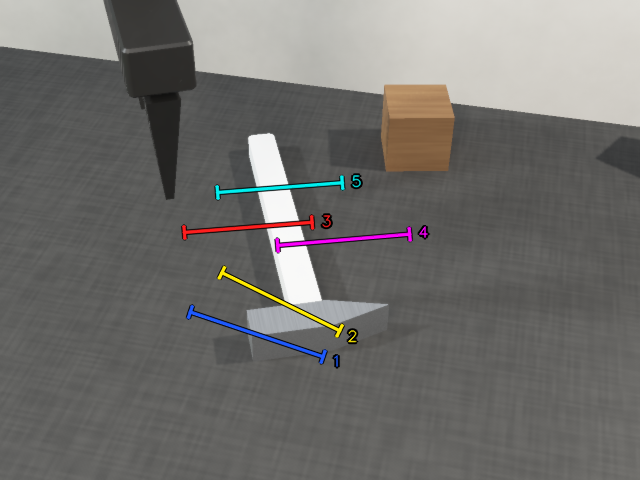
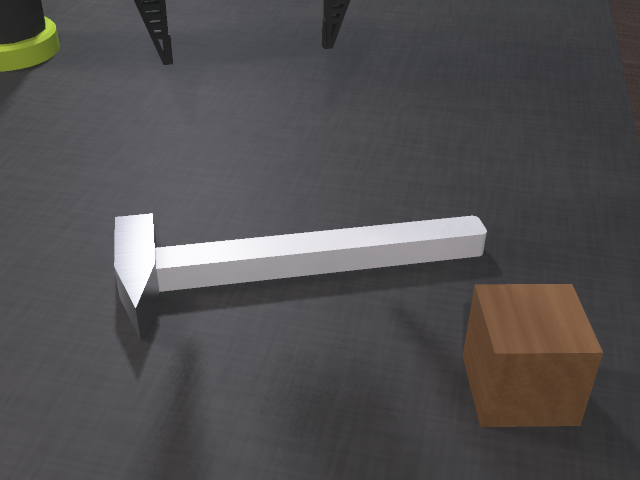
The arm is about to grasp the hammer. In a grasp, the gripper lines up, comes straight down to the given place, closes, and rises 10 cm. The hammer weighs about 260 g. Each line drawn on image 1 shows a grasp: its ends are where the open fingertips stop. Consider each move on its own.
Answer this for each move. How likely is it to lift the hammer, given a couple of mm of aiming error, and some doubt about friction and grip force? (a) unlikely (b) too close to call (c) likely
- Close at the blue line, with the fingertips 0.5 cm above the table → a
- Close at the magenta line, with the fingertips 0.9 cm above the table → a
